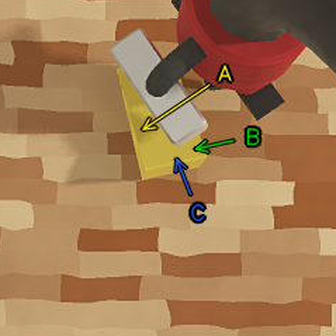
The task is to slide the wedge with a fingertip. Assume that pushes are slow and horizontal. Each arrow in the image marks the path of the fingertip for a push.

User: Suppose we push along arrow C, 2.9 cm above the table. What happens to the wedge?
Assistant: It slides along with almost no turn.
